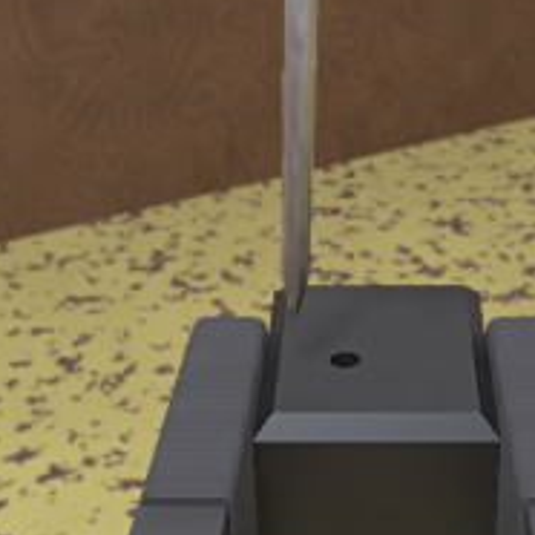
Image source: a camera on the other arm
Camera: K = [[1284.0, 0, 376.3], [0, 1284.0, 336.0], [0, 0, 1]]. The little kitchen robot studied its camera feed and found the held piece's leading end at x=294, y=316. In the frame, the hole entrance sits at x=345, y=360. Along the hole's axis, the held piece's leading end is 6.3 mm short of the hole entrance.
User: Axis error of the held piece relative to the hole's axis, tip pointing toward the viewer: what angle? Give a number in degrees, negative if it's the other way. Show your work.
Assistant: Tip at x=294, y=316
30 mm back along its center line: x=300, y=50
If it were straight, that would be at x=284, y=55
The difference has a component of 5.2 px away from the viewer
At about 3.12 px/mm, that's 5.2 / 3.12 = 1.7 mm
Its back end leans asin(1.7 / 30) = 3° that way, so its tip points toward the viewer
Answer: 3

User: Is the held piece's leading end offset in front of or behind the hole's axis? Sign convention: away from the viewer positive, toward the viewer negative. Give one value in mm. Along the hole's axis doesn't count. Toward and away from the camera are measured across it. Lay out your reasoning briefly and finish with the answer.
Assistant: Tip at x=294, y=316, hole at x=345, y=360
Gap along the axis ≈ 6.3 mm
Pushed straight in, it lands at x=296, y=364
Its miss has a component of 3.6 px toward the viewer
Scale that way ≈ 4.55 px/mm
Offset = 3.6 / 4.55 = 0.8 mm
Answer: -0.8

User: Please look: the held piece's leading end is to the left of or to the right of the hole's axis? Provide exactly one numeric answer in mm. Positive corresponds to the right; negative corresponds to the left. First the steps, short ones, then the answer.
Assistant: Tip at x=294, y=316, hole at x=345, y=360
Gap along the axis ≈ 6.3 mm
Pushed straight in, it lands at x=296, y=364
Its miss has a component of 49.3 px to the left
Scale that way ≈ 8.74 px/mm
Offset = 49.3 / 8.74 = 5.6 mm
Answer: -5.6

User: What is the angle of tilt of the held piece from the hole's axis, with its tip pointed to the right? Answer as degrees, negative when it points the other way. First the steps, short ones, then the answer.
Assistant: Tip at x=294, y=316
30 mm back along its center line: x=300, y=50
If it were straight, that would be at x=284, y=55
The difference has a component of 15.5 px to the right
At about 9.97 px/mm, that's 15.5 / 9.97 = 1.6 mm
Its back end leans asin(1.6 / 30) = 3° that way, so its tip points to the left
Answer: -3
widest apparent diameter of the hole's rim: 31 px
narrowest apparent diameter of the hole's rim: 16 px
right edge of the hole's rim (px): x=360, y=359
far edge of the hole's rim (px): x=344, y=352
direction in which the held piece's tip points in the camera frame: [-0.05, 0.89, 0.45]
